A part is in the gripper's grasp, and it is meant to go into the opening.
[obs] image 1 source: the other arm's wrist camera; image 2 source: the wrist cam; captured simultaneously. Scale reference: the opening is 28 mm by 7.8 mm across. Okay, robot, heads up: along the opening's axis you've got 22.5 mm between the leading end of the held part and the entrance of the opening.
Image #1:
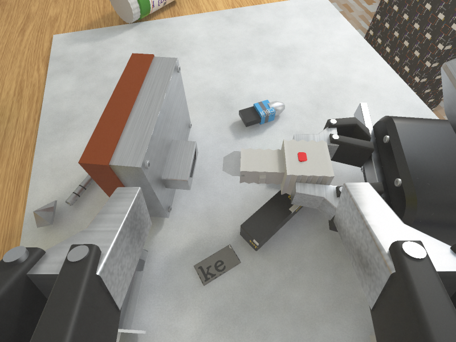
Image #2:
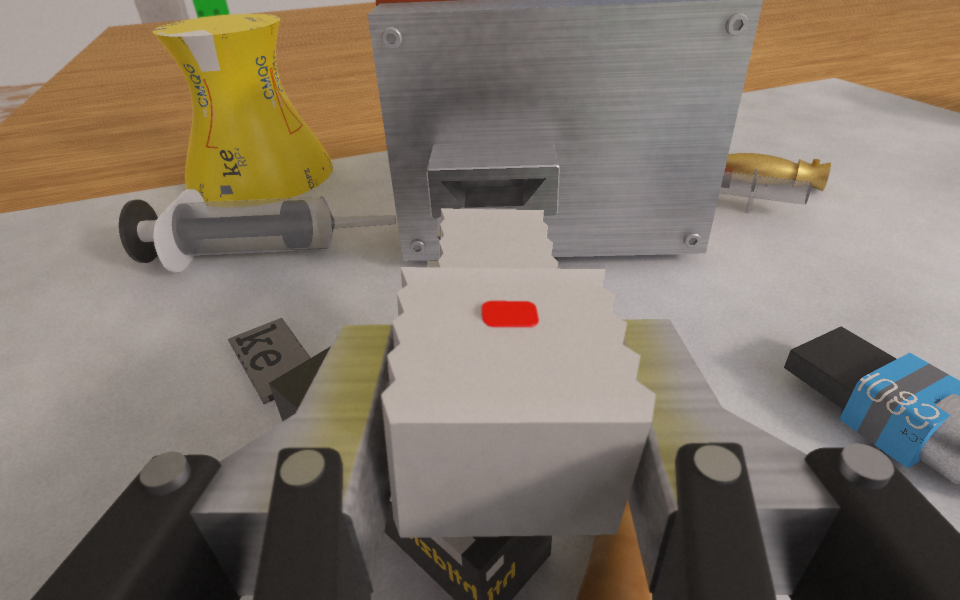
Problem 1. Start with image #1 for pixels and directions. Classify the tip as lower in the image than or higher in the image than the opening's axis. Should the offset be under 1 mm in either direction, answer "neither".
higher
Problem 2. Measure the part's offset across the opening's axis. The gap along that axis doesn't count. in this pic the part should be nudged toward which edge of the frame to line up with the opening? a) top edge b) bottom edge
b
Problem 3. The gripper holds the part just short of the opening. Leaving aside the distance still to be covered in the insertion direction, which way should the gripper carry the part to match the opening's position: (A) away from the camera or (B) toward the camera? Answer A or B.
A
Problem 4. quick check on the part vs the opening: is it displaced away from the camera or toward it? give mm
toward the camera, 5.1 mm
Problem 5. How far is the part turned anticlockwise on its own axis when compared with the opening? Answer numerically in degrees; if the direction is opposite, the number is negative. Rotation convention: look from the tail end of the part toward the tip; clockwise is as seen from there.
-4
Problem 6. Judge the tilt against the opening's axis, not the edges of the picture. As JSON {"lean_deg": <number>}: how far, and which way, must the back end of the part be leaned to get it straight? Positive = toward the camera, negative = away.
{"lean_deg": 2}
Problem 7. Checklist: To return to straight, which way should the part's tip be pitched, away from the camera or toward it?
The tip should be pitched 2° away from the camera.
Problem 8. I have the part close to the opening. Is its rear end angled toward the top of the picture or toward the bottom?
Top
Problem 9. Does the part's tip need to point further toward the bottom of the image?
No
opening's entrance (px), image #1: (193, 165)
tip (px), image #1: (223, 164)
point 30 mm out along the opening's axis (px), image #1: (233, 168)
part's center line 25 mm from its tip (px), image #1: (257, 166)
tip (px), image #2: (488, 213)
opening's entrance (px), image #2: (493, 193)
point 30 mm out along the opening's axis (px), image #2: (493, 250)
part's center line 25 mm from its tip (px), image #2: (494, 272)
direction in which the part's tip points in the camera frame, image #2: [-0.04, -0.59, 0.81]
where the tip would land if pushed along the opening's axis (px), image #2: (489, 174)
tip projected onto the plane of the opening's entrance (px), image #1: (192, 162)
